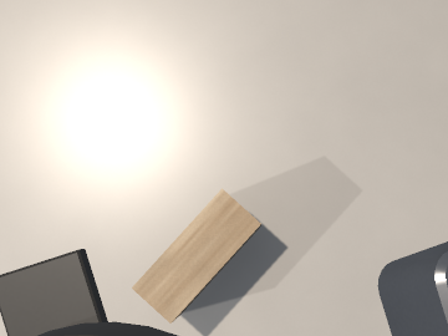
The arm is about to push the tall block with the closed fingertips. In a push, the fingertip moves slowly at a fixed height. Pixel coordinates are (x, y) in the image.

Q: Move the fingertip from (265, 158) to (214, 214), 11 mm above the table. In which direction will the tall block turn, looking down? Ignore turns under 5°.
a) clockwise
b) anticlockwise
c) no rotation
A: b
